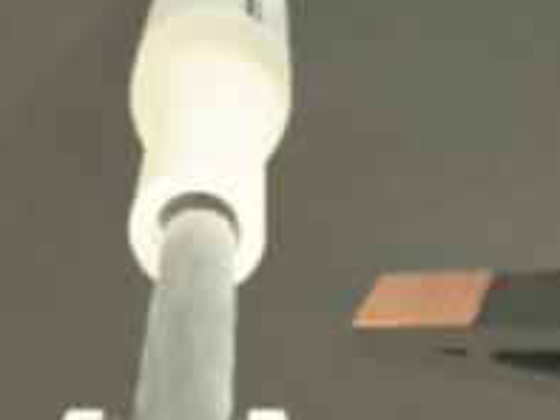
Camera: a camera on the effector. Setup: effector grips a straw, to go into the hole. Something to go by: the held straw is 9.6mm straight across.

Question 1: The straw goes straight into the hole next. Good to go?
Yes. It's lined up and straight, so guide it straight in.

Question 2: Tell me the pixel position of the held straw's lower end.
(198, 245)

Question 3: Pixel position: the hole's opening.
(197, 233)

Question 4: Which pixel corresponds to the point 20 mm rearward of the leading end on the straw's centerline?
(192, 311)

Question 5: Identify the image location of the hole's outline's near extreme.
(201, 189)

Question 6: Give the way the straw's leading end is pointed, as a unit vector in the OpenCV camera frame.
[0.00, -0.55, 0.84]

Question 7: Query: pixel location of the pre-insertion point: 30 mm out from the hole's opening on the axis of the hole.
(187, 334)

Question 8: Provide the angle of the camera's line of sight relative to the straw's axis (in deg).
22

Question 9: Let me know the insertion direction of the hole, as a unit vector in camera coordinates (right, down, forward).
[0.00, -0.55, 0.84]

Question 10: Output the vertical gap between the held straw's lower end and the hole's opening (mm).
4.5

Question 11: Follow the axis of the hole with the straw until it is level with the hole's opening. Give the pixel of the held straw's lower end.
(200, 231)

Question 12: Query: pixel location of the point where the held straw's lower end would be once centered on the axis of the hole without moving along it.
(196, 246)

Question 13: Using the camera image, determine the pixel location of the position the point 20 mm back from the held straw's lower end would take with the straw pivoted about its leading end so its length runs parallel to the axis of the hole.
(192, 311)
